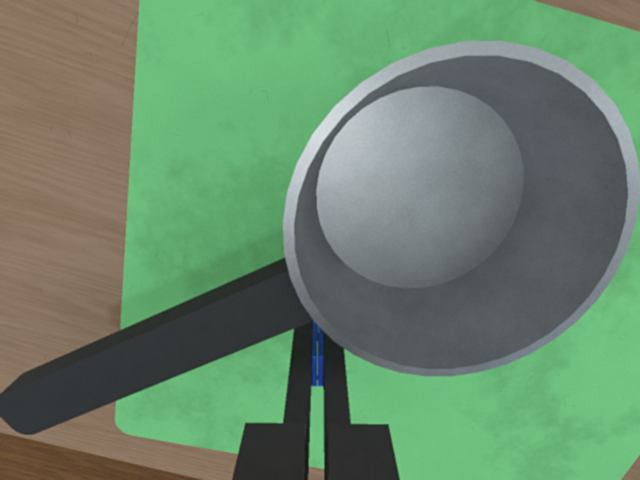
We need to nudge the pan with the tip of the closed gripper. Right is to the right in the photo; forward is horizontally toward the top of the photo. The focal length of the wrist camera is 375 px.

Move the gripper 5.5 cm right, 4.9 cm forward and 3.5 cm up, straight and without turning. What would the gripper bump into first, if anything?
The pan

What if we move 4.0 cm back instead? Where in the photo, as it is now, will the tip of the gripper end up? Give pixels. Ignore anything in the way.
[318, 393]
